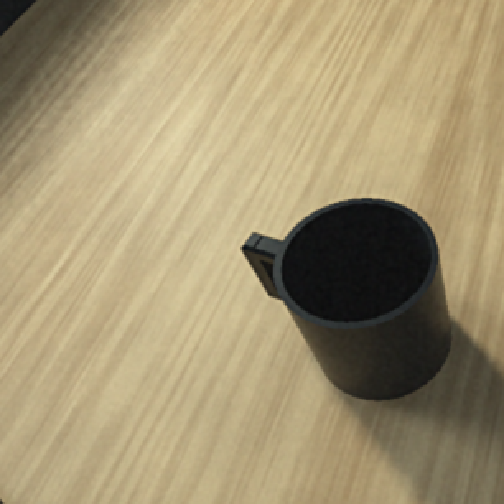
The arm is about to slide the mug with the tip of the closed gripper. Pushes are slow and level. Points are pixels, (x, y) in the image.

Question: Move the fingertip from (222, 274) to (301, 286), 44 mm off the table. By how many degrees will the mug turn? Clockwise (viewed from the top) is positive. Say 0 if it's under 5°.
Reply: 0
